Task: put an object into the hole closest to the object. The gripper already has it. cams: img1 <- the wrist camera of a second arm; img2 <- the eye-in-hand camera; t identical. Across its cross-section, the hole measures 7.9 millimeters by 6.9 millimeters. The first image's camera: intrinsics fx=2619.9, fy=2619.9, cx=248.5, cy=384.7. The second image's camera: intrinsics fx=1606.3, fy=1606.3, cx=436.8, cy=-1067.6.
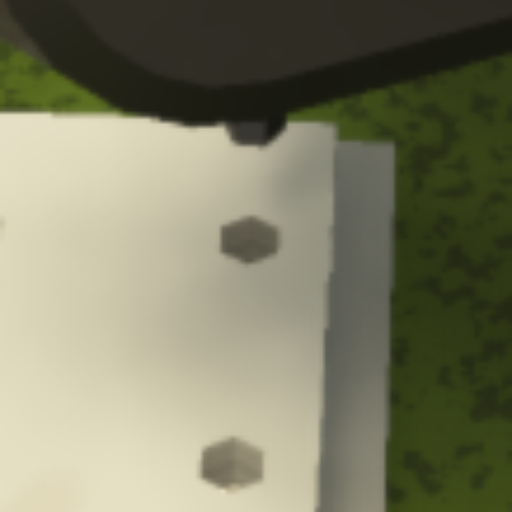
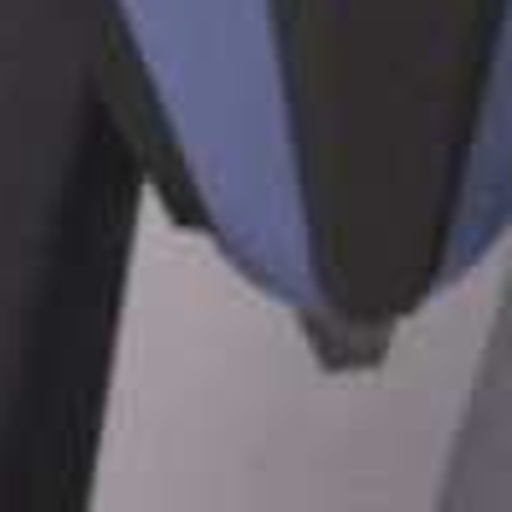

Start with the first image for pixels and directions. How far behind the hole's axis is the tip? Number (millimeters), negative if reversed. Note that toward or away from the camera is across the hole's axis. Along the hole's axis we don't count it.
0.0
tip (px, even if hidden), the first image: (253, 128)
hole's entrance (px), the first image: (249, 239)
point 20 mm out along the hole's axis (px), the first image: (247, 118)
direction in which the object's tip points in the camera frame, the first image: [0.01, 0.63, 0.78]
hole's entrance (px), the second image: (350, 305)
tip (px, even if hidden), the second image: (360, 270)
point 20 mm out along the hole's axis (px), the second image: (350, 262)
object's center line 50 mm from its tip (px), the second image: (358, 101)
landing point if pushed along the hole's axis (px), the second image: (358, 309)
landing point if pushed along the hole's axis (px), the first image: (254, 239)
